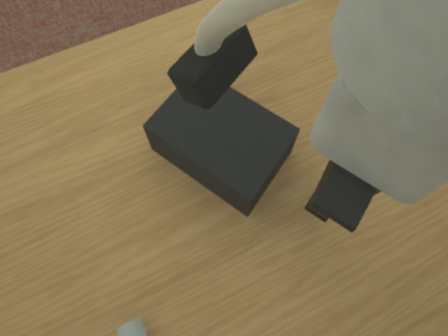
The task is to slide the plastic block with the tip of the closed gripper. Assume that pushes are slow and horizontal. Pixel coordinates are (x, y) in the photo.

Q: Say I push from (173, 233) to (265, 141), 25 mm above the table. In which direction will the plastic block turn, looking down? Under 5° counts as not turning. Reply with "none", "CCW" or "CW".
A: CCW
